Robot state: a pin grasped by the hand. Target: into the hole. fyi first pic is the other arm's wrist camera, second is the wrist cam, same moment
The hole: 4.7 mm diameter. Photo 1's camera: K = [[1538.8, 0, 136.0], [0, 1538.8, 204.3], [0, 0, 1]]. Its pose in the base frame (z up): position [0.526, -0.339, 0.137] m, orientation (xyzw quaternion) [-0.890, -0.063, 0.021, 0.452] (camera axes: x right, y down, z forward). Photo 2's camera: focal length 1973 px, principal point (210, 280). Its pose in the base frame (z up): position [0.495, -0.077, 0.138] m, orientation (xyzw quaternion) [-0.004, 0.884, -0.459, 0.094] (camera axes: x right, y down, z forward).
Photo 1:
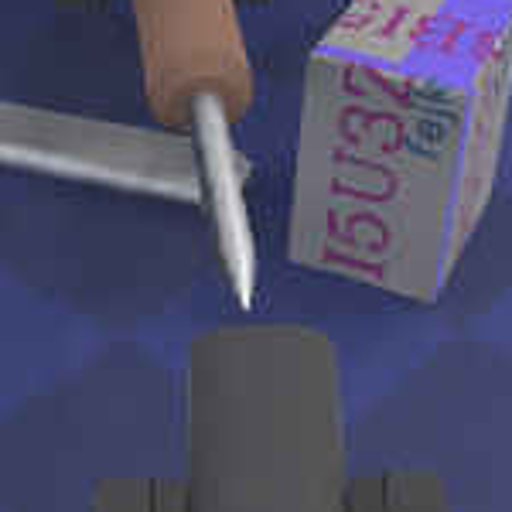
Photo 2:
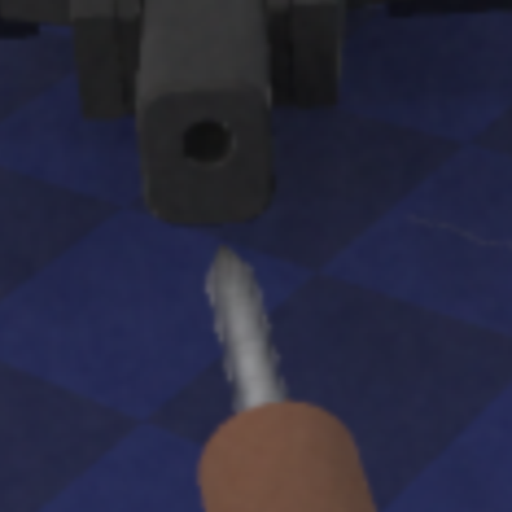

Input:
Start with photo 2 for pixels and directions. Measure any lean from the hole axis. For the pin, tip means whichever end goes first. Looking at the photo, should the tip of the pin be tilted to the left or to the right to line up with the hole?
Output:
To the right.

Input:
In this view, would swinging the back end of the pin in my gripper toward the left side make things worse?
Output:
No

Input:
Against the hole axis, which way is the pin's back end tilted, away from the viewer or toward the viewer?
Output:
Toward

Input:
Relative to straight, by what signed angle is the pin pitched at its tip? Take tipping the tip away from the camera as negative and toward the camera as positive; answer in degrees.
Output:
-5°

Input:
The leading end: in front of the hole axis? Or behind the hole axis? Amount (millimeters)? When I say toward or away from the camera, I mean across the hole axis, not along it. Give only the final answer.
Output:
Behind, 3 mm
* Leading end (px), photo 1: (245, 310)
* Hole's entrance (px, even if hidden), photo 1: (259, 375)
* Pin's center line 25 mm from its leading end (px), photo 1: (212, 151)
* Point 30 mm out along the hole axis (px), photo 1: (252, 178)
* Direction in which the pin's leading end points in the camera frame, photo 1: [0.09, 0.65, -0.76]
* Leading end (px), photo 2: (222, 247)
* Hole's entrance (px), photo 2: (207, 144)
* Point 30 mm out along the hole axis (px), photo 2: (206, 326)
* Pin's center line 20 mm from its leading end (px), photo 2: (251, 361)
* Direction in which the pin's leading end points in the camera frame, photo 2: [-0.11, -0.49, 0.87]
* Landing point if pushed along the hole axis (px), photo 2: (222, 174)
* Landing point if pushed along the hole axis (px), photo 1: (247, 403)
